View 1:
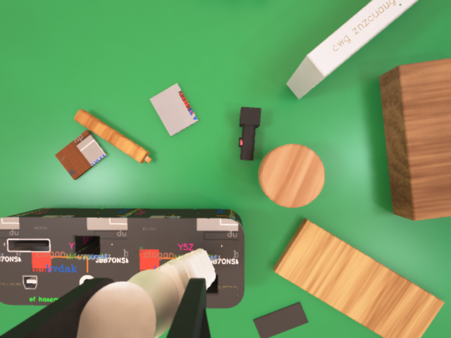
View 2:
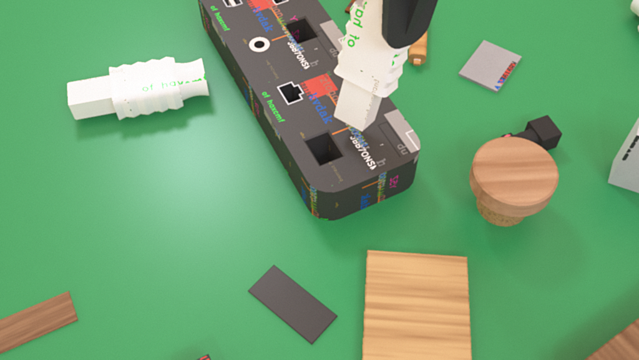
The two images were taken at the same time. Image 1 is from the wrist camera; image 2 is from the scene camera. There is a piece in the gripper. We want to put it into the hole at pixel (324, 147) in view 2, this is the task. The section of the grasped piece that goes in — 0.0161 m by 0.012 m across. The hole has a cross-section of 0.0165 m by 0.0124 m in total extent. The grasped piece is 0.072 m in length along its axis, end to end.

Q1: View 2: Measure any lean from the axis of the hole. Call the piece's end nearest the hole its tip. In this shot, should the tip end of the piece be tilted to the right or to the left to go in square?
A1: It should be tilted to the right.

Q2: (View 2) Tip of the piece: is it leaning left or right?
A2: Left.

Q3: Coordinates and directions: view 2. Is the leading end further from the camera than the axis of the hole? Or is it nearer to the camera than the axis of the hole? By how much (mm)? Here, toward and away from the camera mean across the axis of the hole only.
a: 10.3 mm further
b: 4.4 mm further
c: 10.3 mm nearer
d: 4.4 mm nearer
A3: a

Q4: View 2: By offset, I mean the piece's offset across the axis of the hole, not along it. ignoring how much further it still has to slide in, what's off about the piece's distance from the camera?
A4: it's too far

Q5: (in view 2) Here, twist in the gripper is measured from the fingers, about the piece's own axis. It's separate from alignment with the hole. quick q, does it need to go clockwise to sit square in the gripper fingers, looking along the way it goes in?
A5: yes

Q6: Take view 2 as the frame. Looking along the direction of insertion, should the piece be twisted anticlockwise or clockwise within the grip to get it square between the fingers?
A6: clockwise

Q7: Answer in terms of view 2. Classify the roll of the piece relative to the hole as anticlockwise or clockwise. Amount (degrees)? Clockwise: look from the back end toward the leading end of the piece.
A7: Anticlockwise, 30°

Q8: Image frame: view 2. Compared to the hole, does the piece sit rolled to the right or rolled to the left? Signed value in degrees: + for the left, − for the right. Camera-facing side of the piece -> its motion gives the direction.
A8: -30

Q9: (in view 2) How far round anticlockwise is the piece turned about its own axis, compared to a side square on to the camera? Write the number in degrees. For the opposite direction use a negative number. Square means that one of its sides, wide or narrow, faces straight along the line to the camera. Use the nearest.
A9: -20

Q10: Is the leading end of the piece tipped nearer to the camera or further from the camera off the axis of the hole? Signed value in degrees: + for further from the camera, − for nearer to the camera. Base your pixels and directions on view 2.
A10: -16

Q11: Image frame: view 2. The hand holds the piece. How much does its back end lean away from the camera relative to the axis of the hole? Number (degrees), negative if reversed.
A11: 16
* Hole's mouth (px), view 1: (204, 284)
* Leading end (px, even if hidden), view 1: (198, 266)
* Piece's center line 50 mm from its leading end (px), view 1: (158, 295)
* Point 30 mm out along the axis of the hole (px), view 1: (197, 322)
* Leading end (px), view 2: (353, 119)
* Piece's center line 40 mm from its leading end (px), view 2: (375, 46)
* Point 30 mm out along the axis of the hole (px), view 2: (323, 106)
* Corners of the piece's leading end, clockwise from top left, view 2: (334, 116), (346, 107), (373, 121), (361, 131)
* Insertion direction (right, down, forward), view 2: [0.01, 0.57, 0.82]
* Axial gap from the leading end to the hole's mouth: 9.3 mm
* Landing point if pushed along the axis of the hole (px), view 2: (353, 131)
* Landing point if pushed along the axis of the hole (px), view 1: (201, 258)

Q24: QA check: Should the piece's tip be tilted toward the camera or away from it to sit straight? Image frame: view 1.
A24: The tip should be tilted 16° toward the camera.

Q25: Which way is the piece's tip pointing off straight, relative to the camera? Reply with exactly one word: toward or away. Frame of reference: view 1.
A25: away

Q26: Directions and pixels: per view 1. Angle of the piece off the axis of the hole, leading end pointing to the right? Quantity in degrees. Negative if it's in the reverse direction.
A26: 12
